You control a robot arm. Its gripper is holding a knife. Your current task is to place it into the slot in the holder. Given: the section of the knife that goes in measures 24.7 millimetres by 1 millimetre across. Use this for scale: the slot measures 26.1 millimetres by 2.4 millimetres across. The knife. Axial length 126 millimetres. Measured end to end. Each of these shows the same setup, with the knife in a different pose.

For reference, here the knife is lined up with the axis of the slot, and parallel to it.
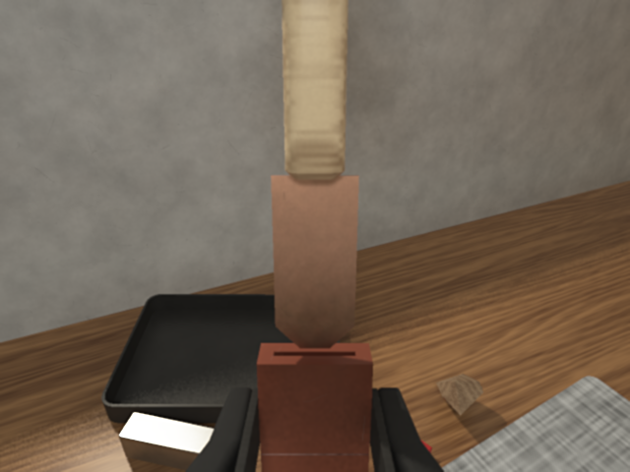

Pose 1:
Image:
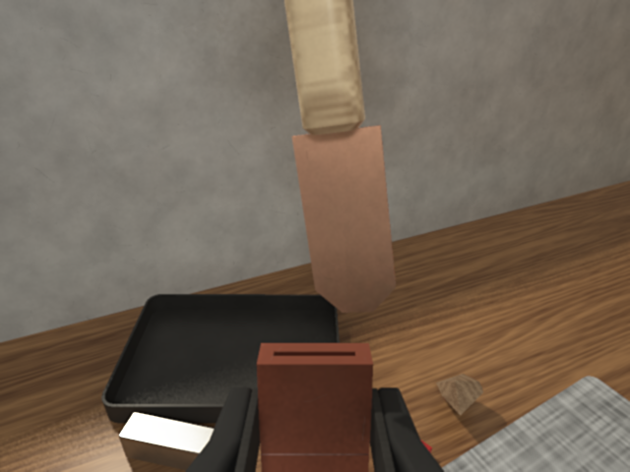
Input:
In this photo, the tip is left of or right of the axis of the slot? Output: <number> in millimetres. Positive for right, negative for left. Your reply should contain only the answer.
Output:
13
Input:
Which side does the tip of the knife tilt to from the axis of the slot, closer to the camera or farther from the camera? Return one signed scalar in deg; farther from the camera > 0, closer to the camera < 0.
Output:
0
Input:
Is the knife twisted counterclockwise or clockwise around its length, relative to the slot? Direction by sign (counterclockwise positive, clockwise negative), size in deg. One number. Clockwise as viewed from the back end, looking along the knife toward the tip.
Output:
-13
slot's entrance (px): x=314, y=353

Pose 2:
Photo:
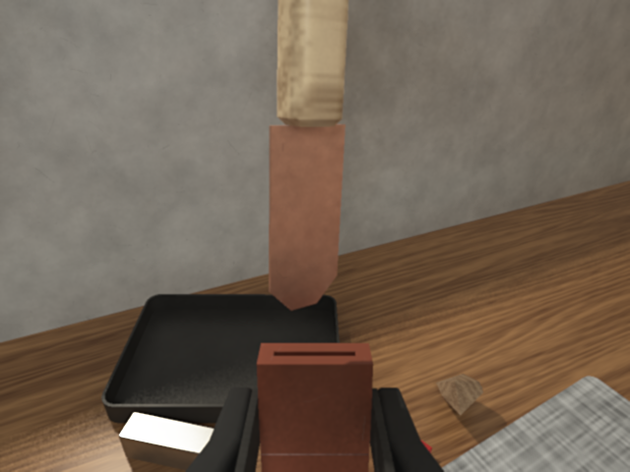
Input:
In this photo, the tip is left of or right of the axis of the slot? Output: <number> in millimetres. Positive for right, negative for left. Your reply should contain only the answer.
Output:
-4
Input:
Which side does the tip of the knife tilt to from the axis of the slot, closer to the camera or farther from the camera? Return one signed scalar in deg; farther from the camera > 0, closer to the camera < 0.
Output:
0
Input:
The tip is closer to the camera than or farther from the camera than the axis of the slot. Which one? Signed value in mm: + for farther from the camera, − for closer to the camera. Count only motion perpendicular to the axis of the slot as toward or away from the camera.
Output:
1
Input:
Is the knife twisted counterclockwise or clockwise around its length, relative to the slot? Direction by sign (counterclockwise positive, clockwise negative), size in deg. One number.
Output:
36
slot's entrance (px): x=314, y=353

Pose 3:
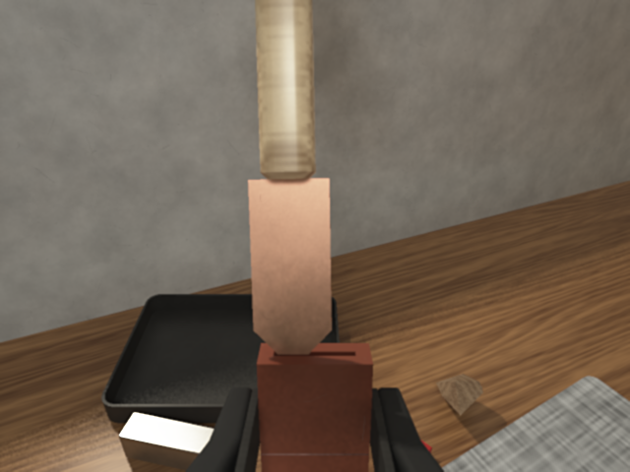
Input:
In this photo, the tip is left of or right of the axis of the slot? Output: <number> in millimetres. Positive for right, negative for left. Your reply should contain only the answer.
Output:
-7
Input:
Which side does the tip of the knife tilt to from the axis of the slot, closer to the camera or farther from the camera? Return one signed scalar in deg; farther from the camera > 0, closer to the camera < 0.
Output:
-12
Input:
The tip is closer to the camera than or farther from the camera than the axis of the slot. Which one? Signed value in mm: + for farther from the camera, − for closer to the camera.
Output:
-1
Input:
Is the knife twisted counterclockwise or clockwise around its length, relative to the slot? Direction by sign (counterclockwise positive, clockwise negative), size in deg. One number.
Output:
-3
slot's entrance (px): x=314, y=353

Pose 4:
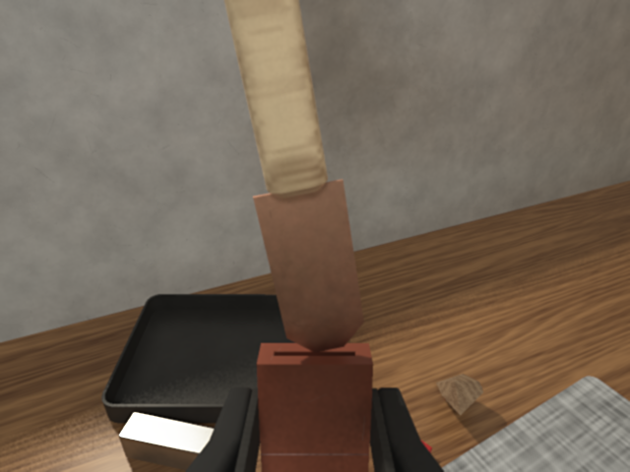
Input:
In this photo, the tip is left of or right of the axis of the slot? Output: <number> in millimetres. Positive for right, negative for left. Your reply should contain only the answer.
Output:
5
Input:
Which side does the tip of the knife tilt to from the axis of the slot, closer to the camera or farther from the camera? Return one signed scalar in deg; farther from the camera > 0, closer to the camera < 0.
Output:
7
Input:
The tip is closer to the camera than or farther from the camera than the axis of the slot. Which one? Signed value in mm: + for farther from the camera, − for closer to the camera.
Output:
1
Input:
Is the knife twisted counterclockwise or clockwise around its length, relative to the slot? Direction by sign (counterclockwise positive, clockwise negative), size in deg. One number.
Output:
6
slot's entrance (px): x=314, y=353

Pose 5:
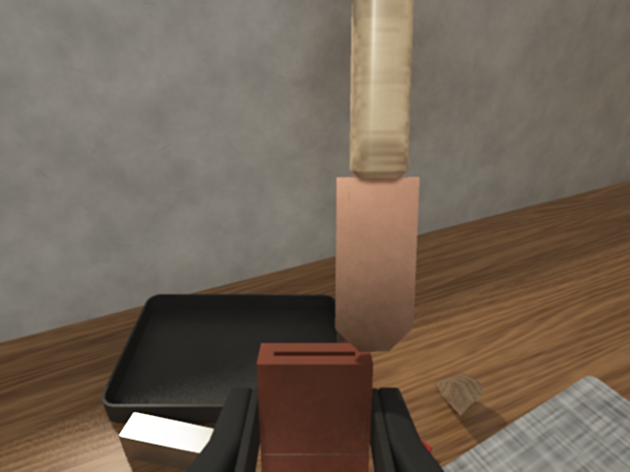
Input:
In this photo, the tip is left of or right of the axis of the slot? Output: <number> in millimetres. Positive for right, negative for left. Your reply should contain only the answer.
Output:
19
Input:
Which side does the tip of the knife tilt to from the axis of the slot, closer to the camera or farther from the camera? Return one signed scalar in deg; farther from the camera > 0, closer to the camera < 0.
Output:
-8
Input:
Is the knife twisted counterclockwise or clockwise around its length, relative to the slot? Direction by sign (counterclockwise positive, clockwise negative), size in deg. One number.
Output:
3
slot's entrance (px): x=314, y=353

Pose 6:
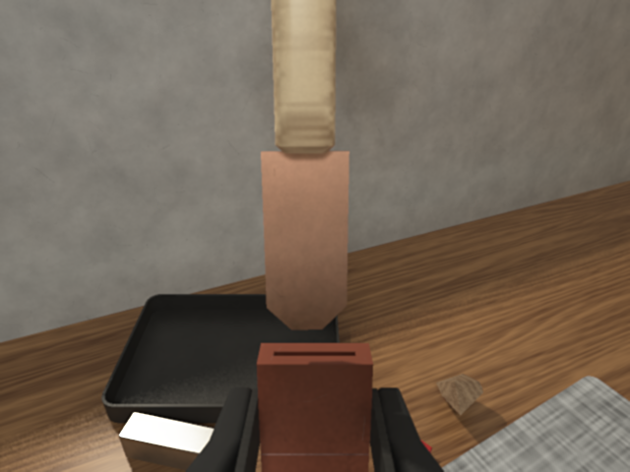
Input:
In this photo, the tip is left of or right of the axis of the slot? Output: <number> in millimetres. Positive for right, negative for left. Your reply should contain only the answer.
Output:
-3
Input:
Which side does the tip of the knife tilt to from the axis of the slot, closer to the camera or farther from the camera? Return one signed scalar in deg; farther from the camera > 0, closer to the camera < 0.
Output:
-2
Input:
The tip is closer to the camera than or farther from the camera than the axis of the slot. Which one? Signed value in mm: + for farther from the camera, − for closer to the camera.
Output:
0
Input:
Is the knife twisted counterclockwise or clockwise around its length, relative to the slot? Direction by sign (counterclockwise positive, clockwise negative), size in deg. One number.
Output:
3
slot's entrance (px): x=314, y=353

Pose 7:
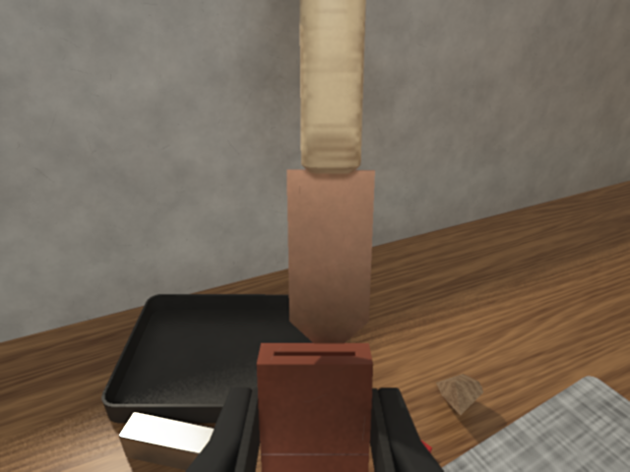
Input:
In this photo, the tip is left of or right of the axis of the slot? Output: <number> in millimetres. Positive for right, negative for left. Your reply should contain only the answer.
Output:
4
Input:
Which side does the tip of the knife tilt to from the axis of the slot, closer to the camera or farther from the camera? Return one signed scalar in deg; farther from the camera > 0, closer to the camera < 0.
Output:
0
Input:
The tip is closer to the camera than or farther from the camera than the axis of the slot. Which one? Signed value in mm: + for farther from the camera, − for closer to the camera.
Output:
0
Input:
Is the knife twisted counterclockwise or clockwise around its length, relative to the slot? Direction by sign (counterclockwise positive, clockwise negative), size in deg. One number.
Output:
-1
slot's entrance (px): x=314, y=353
